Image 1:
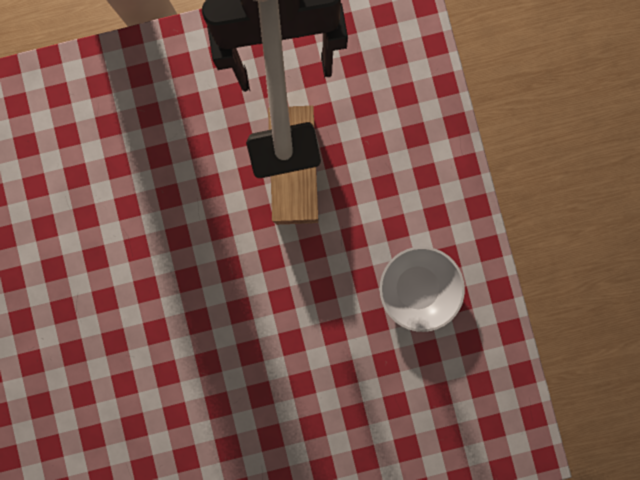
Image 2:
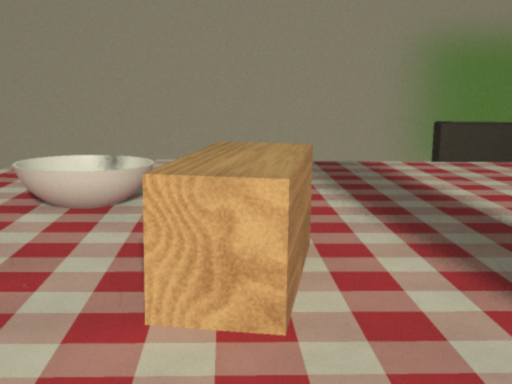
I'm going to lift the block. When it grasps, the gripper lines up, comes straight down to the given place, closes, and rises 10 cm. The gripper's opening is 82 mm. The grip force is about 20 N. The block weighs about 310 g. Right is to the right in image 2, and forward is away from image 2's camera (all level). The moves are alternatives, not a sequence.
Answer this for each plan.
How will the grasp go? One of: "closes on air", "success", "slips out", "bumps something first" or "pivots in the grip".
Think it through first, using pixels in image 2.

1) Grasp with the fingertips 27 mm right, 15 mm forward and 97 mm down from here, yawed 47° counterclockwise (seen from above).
Open fingertips: [201, 209] and [342, 185]
Their height above the table: 54 mm
Way in: clear.
The fingers overlap it by 9 mm from their tips.
They meet a corner or a slope.
That's too steep for friction to hold.
Answer: slips out

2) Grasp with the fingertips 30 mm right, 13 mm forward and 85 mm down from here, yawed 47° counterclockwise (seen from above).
Open fingertips: [207, 177] and [349, 159]
Their height above the table: 65 mm
Way in: clear.
Between the pads: nothing. They close 3 mm short of it.
Answer: closes on air

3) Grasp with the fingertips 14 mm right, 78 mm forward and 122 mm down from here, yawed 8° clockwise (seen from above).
Open fingertips: [171, 218] and [330, 226]
Their height above the table: 28 mm
Way in: clear.
The fingers overlap it by 34 mm from their tips.
Width at the pads: 57 mm
Once gripped, the pads press on it head-on.
Weight: about 310 g
Center of mass: [245, 216], 2 mm horizontally from the middle of where it's gripped
The pads can hold that.
Answer: success

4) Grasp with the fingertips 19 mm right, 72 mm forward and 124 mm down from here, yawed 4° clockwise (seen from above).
Open fingertips: [177, 225] and [341, 231]
Their height above the table: 27 mm
Way in: clear.
The fingers overlap it by 36 mm from their tips.
Width at the pads: 58 mm
Once gripped, the pads press on it head-on.
Weight: about 310 g
Center of mass: [245, 216], 7 mm horizontally from the middle of where it's gripped
The pads can hold that.
Answer: success

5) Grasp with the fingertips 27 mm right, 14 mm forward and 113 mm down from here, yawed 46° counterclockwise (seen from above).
Open fingertips: [201, 254] and [342, 221]
Their height above the table: 38 mm
Way in: clear.
The fingers overlap it by 25 mm from their tips.
They meet a corner or a slope.
That's too steep for friction to hold.
Answer: slips out
